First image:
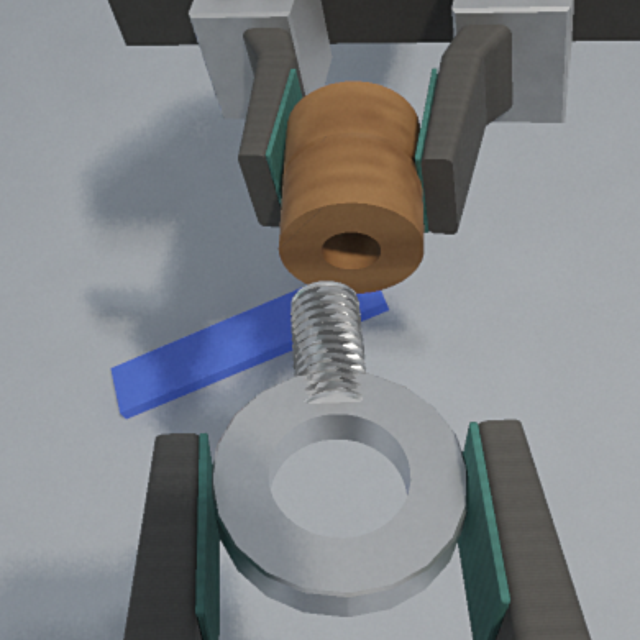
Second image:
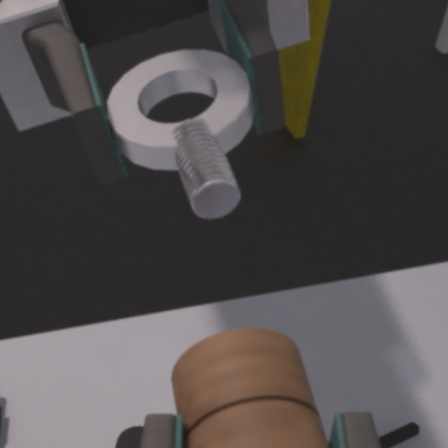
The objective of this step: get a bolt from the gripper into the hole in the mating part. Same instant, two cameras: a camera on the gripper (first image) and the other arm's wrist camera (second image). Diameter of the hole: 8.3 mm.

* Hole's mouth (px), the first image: (351, 251)
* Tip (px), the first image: (324, 302)
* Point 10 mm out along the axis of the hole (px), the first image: (350, 310)
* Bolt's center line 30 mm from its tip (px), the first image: (343, 541)
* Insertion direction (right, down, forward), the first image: [0.05, -0.83, 0.56]
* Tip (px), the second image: (216, 201)
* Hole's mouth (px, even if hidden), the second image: (236, 370)
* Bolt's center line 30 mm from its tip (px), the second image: (172, 86)
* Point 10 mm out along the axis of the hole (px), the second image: (225, 322)
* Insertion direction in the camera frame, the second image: [0.17, 0.77, -0.62]
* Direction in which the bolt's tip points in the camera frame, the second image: [0.26, 0.79, -0.55]
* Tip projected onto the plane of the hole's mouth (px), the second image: (241, 297)
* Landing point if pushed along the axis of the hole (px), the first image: (328, 170)
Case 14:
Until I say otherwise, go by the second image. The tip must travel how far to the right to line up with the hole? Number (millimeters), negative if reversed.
-3.2
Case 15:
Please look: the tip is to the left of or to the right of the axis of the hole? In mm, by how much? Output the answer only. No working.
Right, 3.2 mm
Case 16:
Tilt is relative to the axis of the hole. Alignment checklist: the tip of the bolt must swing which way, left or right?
left
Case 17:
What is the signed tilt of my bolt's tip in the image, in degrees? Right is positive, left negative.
5°
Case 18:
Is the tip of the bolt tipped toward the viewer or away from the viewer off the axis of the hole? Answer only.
Away
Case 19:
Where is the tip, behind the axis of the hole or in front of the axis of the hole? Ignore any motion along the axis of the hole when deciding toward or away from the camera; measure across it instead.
In front
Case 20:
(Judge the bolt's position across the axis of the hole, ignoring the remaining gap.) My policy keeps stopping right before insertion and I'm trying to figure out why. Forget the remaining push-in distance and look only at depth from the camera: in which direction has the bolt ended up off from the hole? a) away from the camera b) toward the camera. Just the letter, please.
b
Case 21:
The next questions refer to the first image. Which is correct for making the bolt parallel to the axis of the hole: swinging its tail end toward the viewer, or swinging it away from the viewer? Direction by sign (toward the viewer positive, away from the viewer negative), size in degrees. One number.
-5
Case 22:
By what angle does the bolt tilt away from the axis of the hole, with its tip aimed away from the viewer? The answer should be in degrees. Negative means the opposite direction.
5
